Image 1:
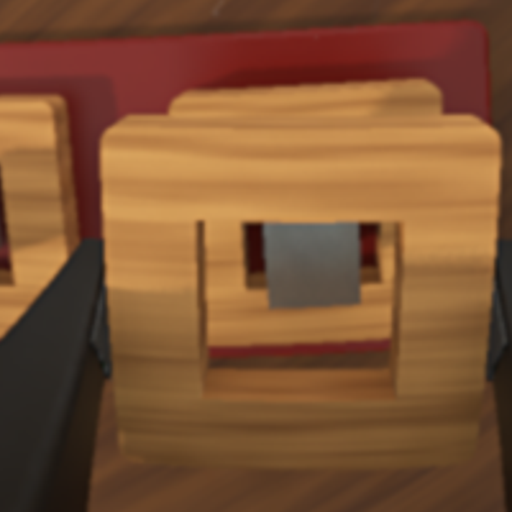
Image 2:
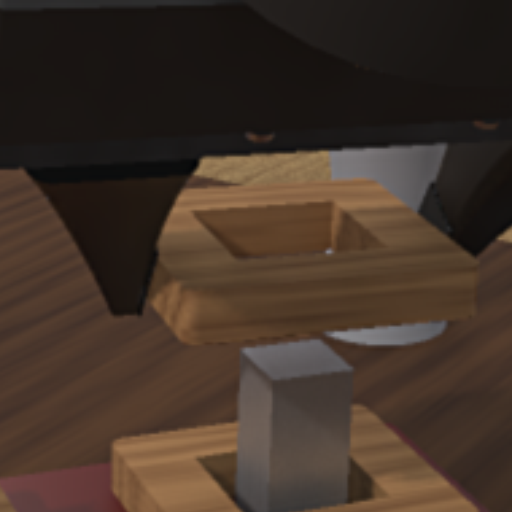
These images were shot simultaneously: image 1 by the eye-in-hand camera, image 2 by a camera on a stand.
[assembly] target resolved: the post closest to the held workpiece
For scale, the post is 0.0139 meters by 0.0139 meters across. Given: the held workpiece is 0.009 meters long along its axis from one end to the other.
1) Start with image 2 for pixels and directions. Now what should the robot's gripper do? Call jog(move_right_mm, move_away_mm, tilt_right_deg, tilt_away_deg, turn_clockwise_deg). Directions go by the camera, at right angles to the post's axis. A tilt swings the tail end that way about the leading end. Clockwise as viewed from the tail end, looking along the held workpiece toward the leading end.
jog(2.3, -0.7, 0, 0, -3)
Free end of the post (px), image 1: (312, 265)
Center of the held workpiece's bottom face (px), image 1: (299, 290)
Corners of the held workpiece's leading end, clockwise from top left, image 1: (117, 114), (484, 114), (462, 430), (133, 428)
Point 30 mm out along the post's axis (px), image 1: (316, 357)
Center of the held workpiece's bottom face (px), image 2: (285, 280)
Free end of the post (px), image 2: (296, 359)
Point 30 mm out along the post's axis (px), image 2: (304, 181)
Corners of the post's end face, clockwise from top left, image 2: (240, 348), (319, 338), (353, 369), (272, 380)
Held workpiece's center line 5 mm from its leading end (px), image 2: (286, 250)
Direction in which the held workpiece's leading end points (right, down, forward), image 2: [-0.07, 0.95, 0.30]
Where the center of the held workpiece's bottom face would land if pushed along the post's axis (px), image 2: (282, 357)
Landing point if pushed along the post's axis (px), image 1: (299, 256)
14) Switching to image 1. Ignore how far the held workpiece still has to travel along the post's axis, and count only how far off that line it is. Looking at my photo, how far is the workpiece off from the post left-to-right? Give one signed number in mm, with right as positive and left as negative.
-1.9 mm
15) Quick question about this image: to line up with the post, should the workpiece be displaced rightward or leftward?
It should be displaced rightward.
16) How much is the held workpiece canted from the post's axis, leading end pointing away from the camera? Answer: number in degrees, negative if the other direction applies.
0
